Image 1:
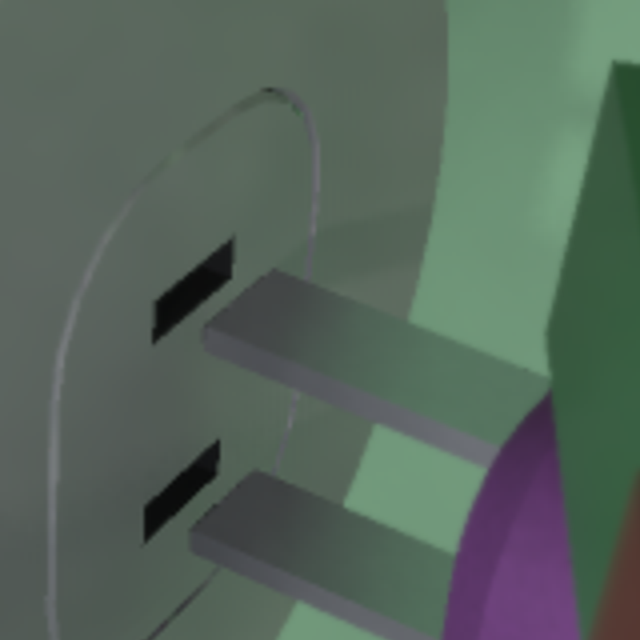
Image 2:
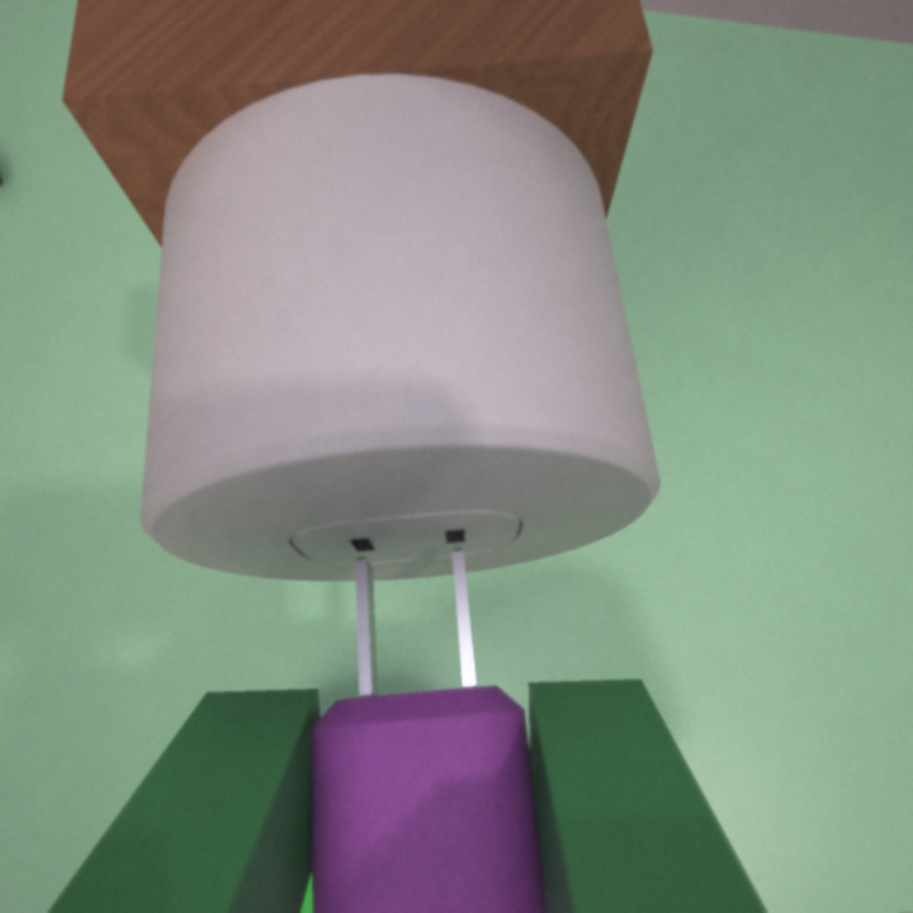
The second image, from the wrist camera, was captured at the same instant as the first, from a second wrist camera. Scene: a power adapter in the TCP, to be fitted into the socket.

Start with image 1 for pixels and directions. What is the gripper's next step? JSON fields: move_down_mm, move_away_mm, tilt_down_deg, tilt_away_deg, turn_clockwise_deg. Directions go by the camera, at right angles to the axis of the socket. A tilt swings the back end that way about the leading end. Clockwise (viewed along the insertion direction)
{"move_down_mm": -0.1, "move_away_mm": 0.3, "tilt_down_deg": 0, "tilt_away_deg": 0, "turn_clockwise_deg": 0}
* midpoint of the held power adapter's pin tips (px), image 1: (225, 410)
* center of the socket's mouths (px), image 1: (188, 393)
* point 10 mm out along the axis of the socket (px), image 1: (357, 464)
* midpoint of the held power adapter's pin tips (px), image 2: (411, 557)
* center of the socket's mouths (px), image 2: (409, 540)
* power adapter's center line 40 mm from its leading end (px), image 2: (432, 903)
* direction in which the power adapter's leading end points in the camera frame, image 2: [-0.09, -0.93, 0.35]
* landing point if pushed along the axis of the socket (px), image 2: (409, 540)
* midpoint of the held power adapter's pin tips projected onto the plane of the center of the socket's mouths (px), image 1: (185, 393)
